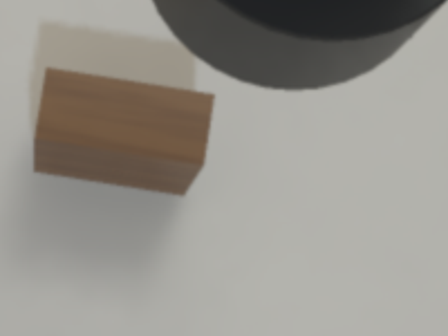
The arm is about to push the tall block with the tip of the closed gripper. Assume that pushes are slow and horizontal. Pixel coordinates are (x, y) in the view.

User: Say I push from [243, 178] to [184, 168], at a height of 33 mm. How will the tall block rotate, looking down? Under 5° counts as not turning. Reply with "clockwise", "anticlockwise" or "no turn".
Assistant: no turn
